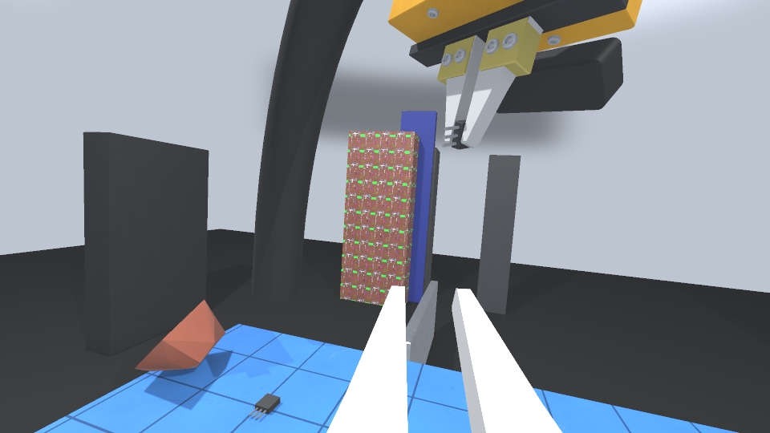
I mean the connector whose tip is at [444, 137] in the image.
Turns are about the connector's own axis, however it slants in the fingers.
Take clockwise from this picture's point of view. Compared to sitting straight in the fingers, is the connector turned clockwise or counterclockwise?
clockwise
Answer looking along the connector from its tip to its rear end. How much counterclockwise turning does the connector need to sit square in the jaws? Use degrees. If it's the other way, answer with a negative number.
14
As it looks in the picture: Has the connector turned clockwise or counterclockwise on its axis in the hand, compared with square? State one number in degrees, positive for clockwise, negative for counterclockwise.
14
